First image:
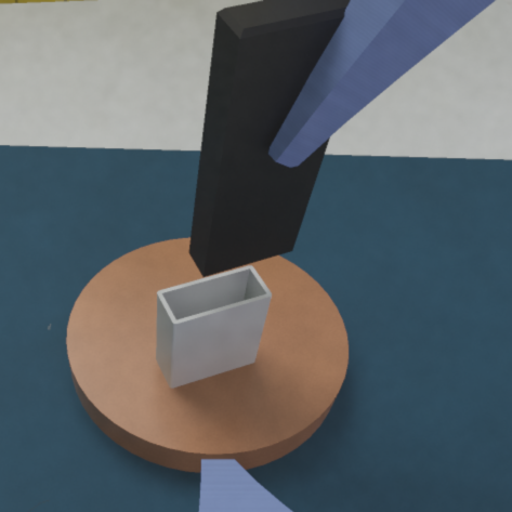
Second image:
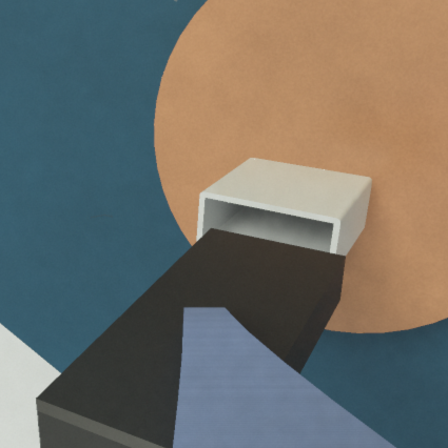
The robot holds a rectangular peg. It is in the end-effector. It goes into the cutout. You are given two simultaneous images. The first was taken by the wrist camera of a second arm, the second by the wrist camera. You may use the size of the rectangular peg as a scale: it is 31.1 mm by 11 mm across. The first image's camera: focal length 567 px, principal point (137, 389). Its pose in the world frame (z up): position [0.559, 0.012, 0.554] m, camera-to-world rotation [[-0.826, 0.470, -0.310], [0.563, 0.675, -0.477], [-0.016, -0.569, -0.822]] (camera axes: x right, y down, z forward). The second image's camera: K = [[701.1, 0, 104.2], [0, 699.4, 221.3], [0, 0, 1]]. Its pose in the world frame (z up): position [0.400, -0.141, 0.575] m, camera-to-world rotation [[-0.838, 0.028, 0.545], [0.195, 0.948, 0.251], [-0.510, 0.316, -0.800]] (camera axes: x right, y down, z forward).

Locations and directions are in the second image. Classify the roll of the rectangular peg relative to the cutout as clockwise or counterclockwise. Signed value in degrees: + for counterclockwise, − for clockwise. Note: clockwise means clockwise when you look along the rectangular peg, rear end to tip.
+1

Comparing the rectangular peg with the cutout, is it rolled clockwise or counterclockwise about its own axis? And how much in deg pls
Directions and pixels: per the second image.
Counterclockwise, 1°

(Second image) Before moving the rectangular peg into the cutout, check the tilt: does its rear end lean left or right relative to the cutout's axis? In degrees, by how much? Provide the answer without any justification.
0°

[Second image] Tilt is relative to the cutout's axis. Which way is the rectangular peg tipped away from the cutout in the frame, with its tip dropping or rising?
rising

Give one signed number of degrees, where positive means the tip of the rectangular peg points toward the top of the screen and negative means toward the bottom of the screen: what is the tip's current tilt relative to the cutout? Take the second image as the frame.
4

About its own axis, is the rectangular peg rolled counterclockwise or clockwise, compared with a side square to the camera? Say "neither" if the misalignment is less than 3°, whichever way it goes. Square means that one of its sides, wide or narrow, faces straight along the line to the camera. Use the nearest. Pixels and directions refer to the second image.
Counterclockwise

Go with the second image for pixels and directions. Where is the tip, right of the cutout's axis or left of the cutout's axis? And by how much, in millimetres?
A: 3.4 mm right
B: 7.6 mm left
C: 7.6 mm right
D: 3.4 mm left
C

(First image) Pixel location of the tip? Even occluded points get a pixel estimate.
(240, 254)

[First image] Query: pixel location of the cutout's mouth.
(214, 293)

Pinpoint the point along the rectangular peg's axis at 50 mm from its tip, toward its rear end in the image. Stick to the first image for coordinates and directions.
(273, 107)

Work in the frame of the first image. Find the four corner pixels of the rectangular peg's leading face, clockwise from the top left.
(193, 257), (273, 234), (286, 252), (204, 276)

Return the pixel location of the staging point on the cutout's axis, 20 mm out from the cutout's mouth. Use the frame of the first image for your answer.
(220, 247)

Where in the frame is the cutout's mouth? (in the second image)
(263, 233)

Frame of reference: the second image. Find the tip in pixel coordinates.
(275, 260)

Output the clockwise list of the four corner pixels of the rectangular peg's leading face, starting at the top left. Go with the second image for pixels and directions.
(217, 231), (341, 257), (336, 291), (216, 263)

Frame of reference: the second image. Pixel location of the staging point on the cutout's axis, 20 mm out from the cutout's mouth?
(235, 262)

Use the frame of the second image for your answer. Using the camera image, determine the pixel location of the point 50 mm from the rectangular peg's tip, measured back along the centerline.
(182, 381)

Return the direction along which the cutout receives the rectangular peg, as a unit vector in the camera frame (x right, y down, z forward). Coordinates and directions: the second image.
[0.51, -0.32, 0.80]

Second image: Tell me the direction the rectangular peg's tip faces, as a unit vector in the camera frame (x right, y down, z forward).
[0.51, -0.38, 0.77]

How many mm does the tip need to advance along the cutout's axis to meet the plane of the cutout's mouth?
14.5 mm

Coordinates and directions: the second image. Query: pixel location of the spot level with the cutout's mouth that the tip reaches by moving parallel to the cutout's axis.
(293, 239)

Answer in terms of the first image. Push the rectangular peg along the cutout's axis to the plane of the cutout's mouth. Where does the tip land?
(234, 287)

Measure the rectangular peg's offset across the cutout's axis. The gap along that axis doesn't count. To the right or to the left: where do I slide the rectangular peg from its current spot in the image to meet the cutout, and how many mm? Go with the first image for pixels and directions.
To the left, 6.3 mm

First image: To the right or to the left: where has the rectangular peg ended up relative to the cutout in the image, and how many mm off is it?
To the right, 6.3 mm
